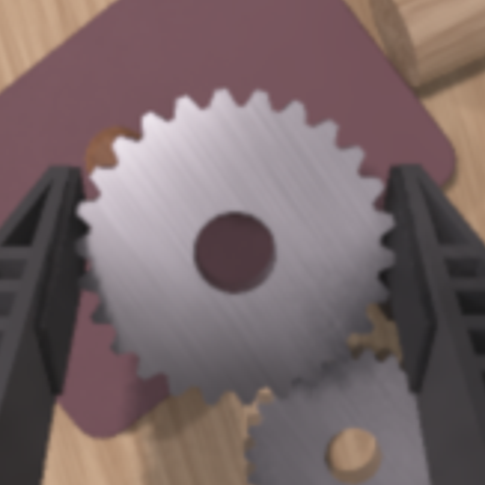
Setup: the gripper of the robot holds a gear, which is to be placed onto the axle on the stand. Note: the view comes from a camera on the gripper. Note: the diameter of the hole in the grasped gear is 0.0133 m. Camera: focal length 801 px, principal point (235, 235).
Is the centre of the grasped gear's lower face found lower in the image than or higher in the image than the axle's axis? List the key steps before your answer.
Leading end at (234, 243), axle at (116, 159)
Gap along the axis ≈ 15.6 mm
Pushed straight on, it lands at (234, 237)
Its miss has a component of 78.6 px down in the image
Scale that way ≈ 5.31 px/mm
Offset = 78.6 / 5.31 = 14.8 mm
=> Lower
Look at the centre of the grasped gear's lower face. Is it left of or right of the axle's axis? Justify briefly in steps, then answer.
Leading end at (234, 243), axle at (116, 159)
Gap along the axis ≈ 15.6 mm
Pushed straight on, it lands at (234, 237)
Its miss has a component of 117.8 px right
Scale that way ≈ 5.31 px/mm
Offset = 117.8 / 5.31 = 22.2 mm
=> Right
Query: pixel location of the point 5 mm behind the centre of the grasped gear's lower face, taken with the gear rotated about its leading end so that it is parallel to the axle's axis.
(235, 246)
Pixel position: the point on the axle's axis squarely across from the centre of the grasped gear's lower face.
(103, 156)
